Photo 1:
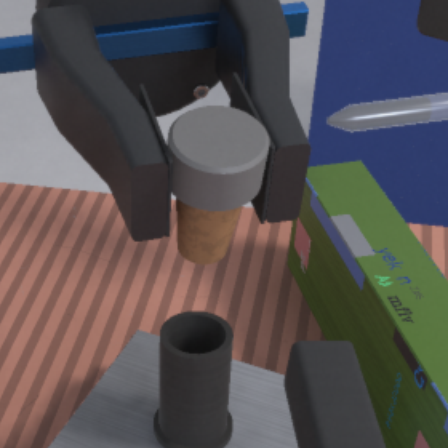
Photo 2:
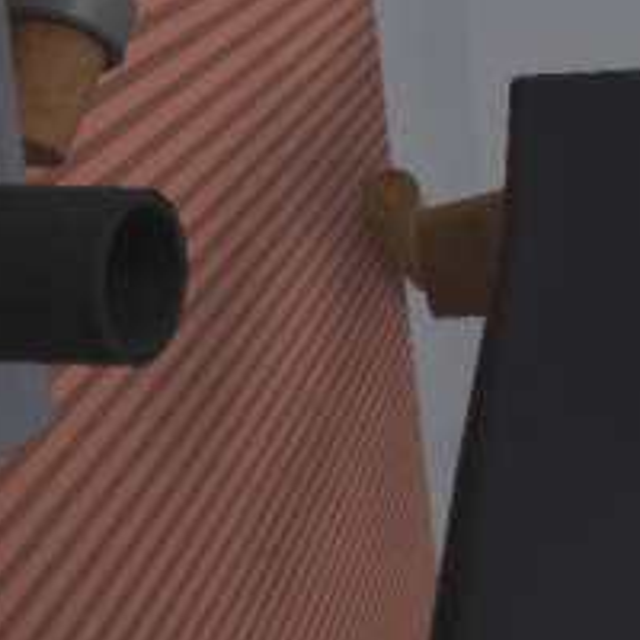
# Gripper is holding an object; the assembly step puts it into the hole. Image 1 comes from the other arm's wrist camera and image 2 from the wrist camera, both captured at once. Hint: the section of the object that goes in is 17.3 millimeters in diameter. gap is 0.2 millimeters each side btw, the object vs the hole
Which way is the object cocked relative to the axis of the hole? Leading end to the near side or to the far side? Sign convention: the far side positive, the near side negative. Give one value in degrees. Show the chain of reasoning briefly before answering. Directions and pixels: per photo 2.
If it were straight, the object would be seen about 76° from end-on
It's seen about 82° from end-on
Its rear end leans 82 - 76 = 6° to the far side, so its leading end points to the near side
So: -6
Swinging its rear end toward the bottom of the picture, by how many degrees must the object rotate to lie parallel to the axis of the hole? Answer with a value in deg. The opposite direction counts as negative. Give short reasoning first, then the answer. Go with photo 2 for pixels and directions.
Leading end at [427, 264]
10 mm back along its center line: [508, 252]
If it were straight, that would be at [508, 267]
The difference has a component of 14.9 px toward the top of the picture
At about 8.13 px/mm, that's 14.9 / 8.13 = 1.8 mm
Its rear end leans asin(1.8 / 10) = 10° that way, so its leading end points toward the bottom of the picture
So: 10
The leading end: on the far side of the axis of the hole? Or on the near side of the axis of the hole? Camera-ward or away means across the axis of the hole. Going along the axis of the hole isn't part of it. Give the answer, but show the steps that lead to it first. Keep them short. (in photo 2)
Photo 2: leading end at [427, 264], hole at [145, 276]
Photo 1: leading end at [202, 245], hole at [196, 334]
Let g be the gap along the axis, d the offset away from photo 2's camera, and s the offset downward in photo 2
s ≈ -2.4 mm
In photo 2 it looks 31.3 mm out along the axis: 0.88 g + 0.47 d = 31.3
In photo 1 it looks 24.0 mm out along the axis: 0.76 g - 0.51 d + 0.41 s = 24.0
Solving: g = 34.4 mm, d = 2.2 mm
So: far side
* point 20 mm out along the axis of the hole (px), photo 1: [198, 281]
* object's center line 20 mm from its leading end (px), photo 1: [210, 191]
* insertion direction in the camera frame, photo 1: [0.06, 0.74, 0.67]
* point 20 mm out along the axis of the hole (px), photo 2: [305, 281]
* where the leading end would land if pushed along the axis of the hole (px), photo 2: [154, 257]
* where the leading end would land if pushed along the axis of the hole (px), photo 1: [198, 340]
